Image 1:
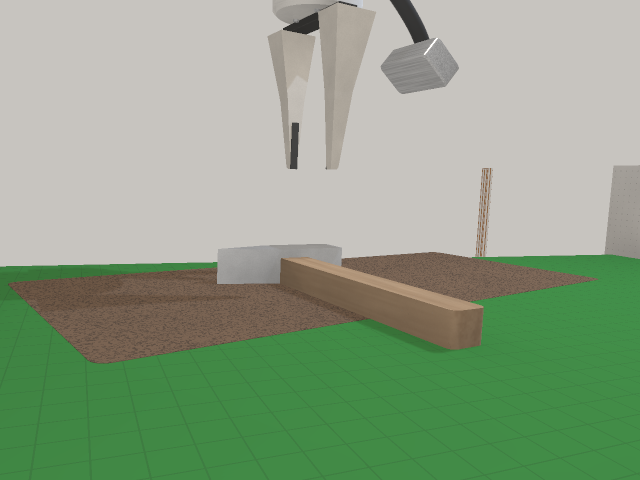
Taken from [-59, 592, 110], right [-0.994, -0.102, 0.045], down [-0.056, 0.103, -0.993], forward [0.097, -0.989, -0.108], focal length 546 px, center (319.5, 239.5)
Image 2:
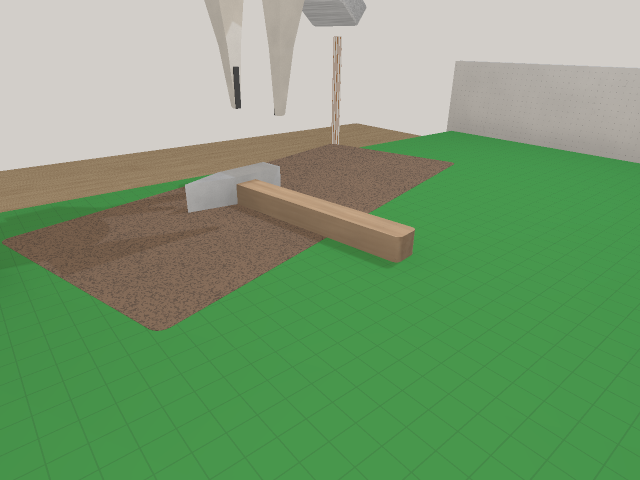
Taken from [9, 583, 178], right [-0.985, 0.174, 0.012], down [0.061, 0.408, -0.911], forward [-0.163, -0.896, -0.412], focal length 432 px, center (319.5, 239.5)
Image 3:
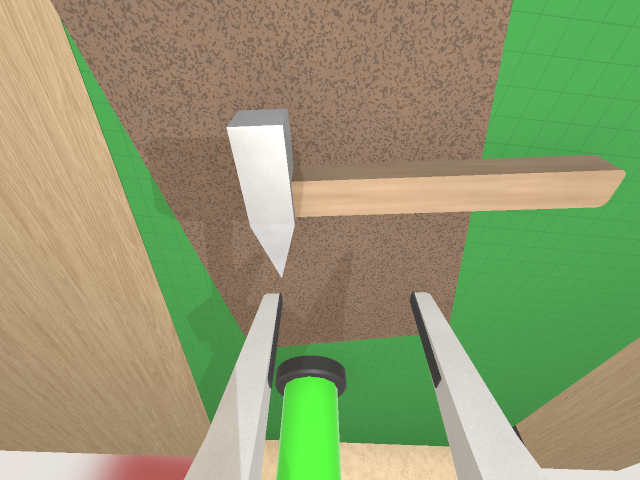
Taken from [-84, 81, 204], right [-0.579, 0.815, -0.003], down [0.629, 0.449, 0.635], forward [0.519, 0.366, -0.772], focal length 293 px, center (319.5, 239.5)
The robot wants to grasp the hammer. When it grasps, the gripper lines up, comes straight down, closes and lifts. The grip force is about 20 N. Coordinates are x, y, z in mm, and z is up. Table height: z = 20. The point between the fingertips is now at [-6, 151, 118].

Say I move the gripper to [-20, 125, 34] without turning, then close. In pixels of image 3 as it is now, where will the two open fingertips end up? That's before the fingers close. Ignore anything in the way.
[272, 163] and [365, 162]

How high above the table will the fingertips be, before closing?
14 mm

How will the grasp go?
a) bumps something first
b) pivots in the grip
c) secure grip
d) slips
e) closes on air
a
